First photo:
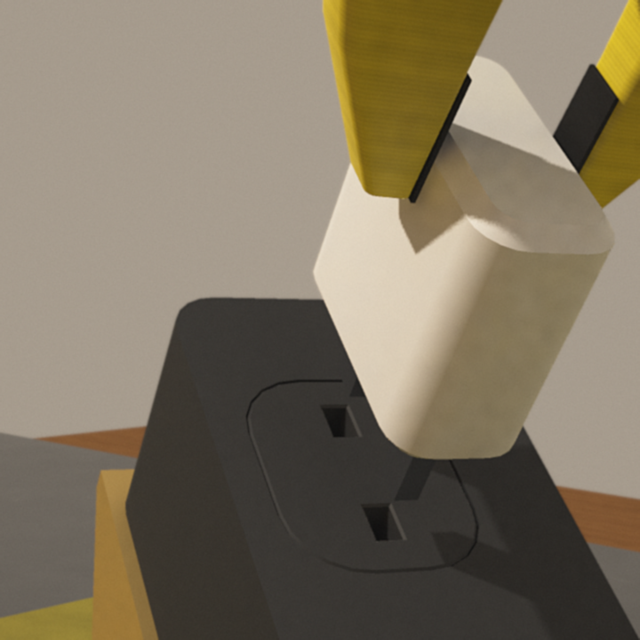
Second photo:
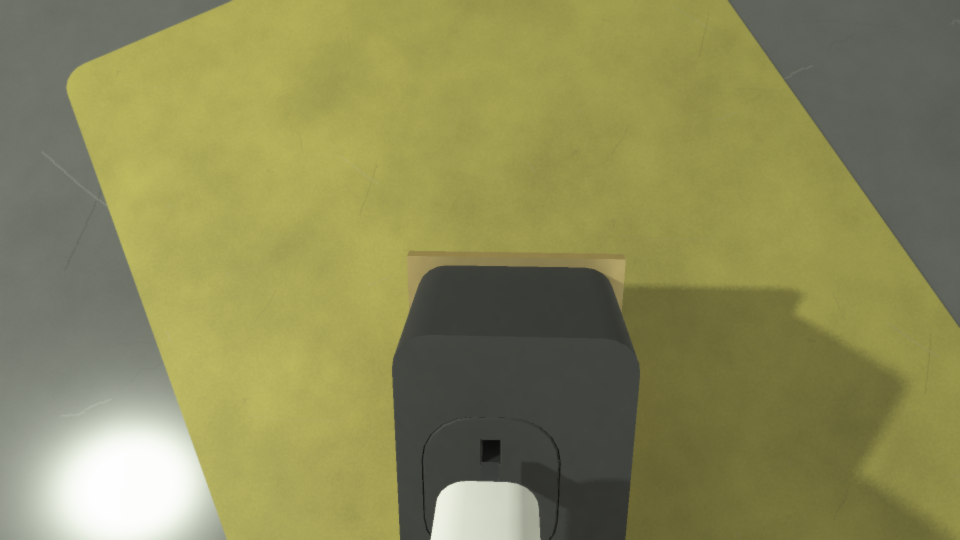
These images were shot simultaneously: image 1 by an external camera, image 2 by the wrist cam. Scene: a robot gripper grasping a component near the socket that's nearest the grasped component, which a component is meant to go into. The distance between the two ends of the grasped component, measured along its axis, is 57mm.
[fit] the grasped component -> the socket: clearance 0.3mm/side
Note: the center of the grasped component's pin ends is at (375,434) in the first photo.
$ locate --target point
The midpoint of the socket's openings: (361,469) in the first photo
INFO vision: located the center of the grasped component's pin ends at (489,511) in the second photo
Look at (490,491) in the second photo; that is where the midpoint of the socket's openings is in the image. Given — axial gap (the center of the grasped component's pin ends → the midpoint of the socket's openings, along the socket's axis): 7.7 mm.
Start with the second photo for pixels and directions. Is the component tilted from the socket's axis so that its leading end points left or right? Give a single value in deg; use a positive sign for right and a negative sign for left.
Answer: 0

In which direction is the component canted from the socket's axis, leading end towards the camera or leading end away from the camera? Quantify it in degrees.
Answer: 0°

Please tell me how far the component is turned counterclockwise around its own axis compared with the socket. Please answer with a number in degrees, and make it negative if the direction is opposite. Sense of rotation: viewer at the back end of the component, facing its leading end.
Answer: 0

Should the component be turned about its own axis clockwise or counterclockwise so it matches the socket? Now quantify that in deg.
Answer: 0°

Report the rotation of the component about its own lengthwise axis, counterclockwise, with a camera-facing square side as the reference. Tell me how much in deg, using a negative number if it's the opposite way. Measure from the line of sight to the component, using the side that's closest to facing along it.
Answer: +2

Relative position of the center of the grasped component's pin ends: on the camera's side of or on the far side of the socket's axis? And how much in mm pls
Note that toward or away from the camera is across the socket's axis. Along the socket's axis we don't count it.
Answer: 0 mm

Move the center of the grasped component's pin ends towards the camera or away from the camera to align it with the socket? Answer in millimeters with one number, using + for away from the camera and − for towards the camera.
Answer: 0
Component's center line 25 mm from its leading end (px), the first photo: (425,313)
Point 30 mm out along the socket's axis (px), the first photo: (419,327)
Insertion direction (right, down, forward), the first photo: [-0.27, 0.75, 0.60]
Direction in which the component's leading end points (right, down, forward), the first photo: [-0.27, 0.75, 0.61]
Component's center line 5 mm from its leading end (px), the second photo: (488,526)
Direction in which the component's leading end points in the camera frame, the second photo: [0.05, -0.36, 0.93]
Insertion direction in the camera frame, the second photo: [0.05, -0.35, 0.94]
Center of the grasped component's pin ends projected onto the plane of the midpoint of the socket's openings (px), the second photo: (490,490)
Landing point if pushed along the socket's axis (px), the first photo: (361,468)
